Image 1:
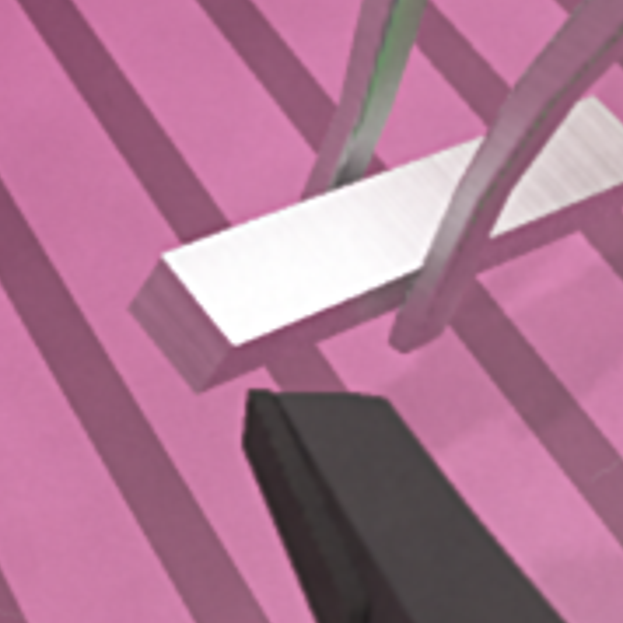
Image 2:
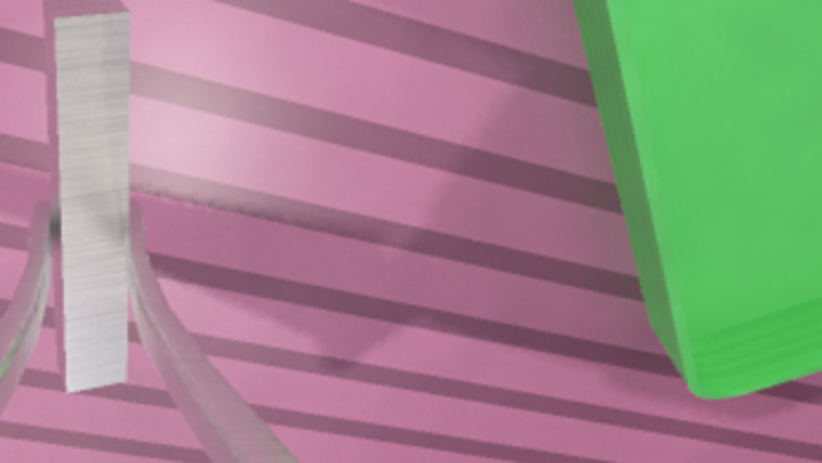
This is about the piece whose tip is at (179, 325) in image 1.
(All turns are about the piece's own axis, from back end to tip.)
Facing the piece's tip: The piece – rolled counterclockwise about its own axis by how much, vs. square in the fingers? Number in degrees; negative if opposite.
-14
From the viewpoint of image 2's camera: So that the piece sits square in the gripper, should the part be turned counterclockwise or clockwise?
clockwise
